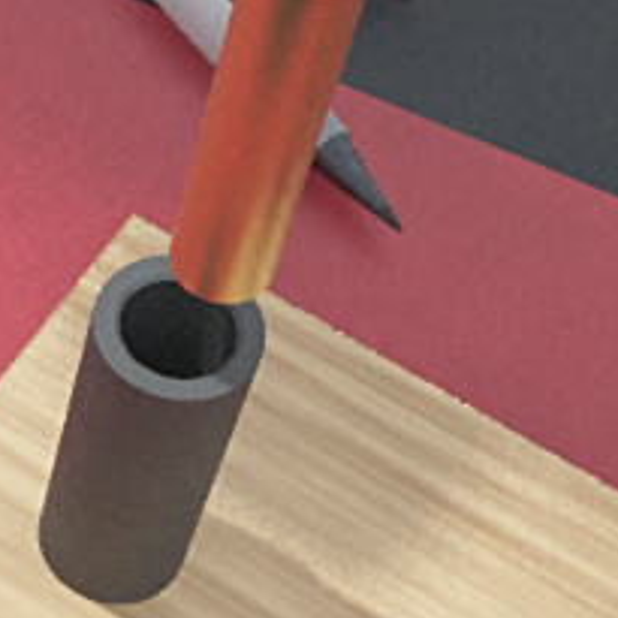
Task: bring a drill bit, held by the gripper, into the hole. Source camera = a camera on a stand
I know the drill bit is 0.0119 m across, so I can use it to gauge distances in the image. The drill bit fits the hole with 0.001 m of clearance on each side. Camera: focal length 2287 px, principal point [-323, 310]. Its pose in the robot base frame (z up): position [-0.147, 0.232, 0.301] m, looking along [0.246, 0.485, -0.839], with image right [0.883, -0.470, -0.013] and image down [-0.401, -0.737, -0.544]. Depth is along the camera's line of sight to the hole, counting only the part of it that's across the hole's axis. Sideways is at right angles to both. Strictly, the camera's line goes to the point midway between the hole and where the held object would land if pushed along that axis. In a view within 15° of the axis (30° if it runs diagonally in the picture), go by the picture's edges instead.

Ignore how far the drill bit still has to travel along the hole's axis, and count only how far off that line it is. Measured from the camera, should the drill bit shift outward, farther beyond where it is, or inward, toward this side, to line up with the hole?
Inward
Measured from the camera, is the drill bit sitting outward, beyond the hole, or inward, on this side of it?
Outward
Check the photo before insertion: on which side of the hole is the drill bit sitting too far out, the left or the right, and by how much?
The right, 2.3 mm
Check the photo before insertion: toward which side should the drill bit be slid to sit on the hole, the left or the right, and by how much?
The left, 2.3 mm
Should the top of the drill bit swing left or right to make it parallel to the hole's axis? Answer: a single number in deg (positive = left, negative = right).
-1
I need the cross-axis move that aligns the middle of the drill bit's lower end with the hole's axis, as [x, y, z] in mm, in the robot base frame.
[-2.5, 0.9, 0.0]
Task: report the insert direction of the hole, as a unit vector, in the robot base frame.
[0.00, 0.00, -1.00]
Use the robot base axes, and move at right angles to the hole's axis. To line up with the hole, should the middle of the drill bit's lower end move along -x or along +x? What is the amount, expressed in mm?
-x, 2.5 mm
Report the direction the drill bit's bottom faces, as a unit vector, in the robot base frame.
[0.01, -0.02, -1.00]
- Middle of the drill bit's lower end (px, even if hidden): [220, 265]
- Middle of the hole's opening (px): [178, 326]
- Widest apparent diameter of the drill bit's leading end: 86 px
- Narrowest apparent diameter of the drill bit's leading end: 68 px
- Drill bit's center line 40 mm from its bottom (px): [288, 34]
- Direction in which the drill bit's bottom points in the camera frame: [0.03, 0.55, 0.83]
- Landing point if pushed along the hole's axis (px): [201, 323]
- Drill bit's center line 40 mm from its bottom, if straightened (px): [296, 37]
